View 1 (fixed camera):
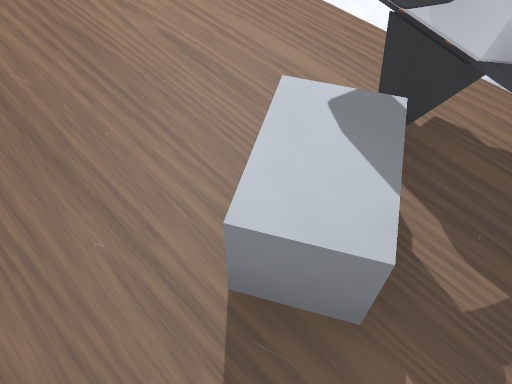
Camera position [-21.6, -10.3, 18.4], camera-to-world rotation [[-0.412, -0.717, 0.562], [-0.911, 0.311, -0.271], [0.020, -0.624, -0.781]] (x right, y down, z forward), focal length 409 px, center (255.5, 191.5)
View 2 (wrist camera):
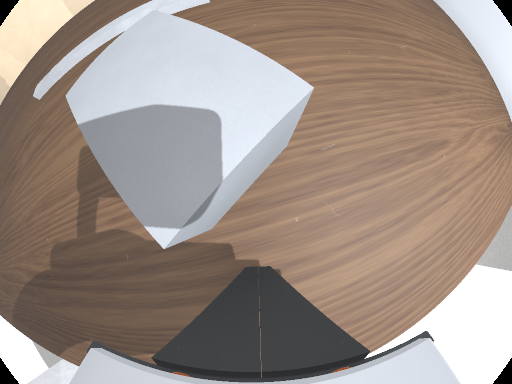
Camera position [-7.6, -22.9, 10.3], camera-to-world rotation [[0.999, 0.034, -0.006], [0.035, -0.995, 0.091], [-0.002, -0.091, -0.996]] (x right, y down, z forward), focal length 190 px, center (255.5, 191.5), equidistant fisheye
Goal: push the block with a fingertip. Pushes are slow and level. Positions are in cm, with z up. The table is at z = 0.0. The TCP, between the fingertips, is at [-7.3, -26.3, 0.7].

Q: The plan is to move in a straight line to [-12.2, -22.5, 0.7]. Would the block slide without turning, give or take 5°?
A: No.

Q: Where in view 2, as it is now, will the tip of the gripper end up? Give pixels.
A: [172, 198]
